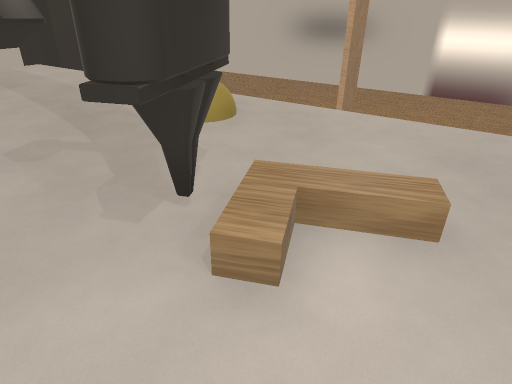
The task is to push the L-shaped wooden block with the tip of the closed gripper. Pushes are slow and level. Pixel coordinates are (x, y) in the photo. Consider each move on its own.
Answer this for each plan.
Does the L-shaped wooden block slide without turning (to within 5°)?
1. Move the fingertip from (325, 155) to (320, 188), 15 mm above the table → Yes.
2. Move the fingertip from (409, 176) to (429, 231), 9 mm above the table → No.
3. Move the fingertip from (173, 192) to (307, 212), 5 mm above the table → Yes.
